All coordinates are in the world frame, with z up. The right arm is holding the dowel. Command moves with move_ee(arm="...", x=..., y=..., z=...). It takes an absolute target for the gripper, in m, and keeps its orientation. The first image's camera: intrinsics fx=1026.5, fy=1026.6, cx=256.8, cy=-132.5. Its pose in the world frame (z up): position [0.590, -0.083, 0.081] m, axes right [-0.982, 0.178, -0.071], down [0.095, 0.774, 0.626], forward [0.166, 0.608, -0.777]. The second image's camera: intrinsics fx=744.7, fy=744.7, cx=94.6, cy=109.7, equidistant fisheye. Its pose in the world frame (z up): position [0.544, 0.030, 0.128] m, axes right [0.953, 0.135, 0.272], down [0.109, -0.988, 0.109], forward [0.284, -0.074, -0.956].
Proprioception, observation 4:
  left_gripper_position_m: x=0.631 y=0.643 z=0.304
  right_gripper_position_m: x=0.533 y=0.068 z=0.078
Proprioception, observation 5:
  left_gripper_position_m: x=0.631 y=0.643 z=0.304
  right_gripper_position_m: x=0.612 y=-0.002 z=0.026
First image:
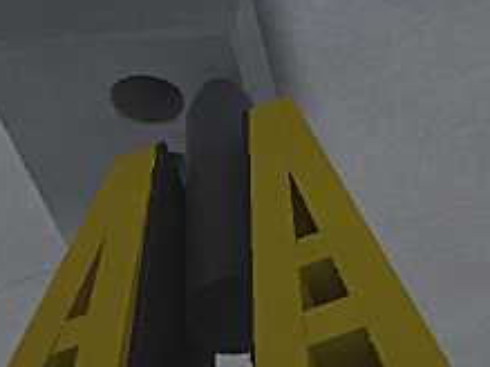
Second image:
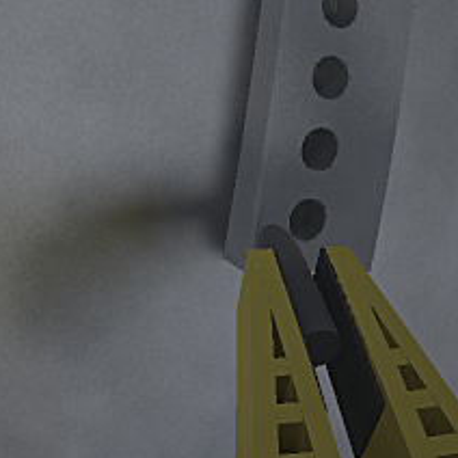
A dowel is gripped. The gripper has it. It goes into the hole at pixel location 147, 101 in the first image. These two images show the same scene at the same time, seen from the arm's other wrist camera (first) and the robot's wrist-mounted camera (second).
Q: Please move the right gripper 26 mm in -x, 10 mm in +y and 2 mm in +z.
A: move_ee(arm="right", x=0.586, y=0.008, z=0.028)
